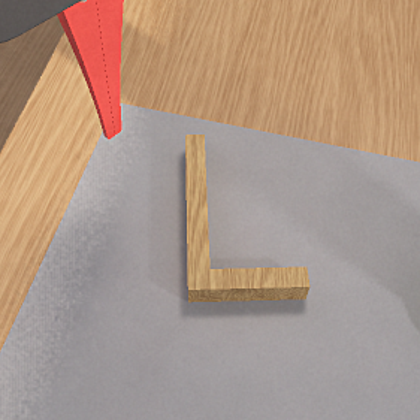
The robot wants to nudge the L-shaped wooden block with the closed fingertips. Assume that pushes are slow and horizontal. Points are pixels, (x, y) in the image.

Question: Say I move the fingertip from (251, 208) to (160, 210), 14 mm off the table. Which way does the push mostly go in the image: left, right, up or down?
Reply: left

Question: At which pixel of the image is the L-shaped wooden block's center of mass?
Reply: (216, 235)

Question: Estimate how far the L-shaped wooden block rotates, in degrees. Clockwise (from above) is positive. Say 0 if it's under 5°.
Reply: -23
